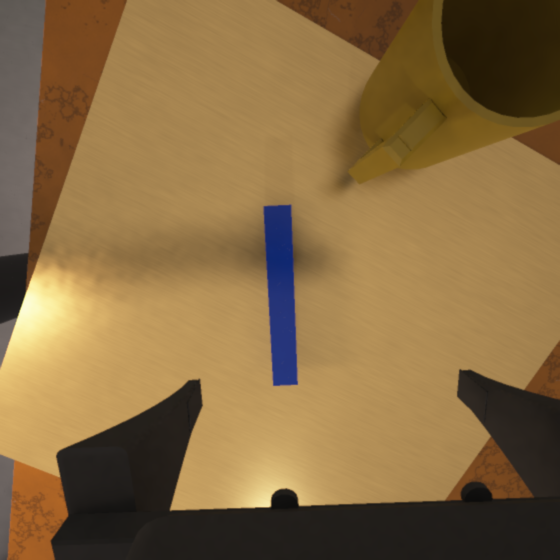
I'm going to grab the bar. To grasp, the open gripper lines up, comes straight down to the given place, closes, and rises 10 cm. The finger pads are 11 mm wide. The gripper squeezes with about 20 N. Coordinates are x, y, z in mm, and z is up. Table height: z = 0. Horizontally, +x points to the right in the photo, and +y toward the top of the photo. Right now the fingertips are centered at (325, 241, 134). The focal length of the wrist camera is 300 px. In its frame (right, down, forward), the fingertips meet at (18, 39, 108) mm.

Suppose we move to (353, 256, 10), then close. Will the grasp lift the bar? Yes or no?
No
